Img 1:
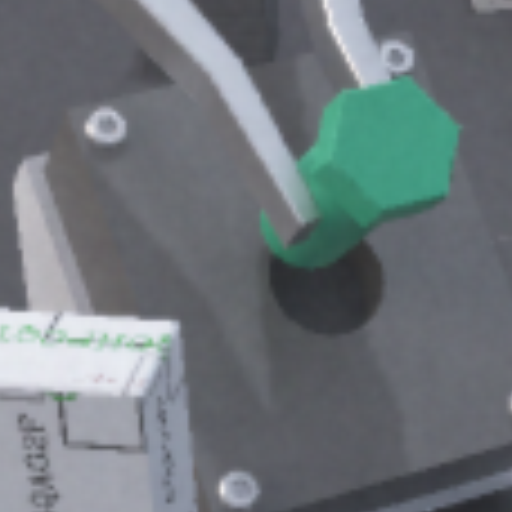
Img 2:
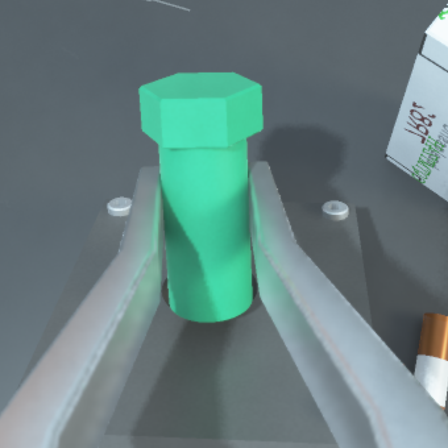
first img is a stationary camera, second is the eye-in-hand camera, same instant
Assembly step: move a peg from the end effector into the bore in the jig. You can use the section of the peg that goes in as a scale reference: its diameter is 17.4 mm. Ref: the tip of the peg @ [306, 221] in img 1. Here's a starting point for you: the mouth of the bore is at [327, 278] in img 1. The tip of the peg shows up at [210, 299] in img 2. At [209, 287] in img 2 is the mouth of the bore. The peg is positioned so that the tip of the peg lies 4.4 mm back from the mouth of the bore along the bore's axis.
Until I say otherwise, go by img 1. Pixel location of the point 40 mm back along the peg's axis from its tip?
[382, 155]
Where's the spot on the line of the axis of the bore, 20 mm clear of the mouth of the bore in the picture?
[357, 238]
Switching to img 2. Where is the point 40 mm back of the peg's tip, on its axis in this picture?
[201, 116]
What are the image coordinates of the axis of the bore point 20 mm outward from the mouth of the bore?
[206, 209]
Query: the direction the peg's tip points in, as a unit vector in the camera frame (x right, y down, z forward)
[0.04, 0.96, 0.26]
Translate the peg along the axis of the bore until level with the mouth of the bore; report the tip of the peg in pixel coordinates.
[211, 316]
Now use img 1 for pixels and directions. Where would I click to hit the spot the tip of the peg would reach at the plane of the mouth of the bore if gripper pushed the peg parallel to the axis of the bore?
[300, 230]
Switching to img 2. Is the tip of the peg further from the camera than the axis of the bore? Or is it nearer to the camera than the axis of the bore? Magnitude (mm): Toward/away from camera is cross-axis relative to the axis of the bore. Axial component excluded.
Nearer, 10.2 mm
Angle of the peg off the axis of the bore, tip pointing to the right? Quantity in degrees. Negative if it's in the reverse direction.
1
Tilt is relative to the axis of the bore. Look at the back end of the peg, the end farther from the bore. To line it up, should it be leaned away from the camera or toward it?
Toward it
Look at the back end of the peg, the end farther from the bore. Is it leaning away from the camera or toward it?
Away
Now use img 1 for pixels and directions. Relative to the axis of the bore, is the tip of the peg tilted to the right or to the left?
Left
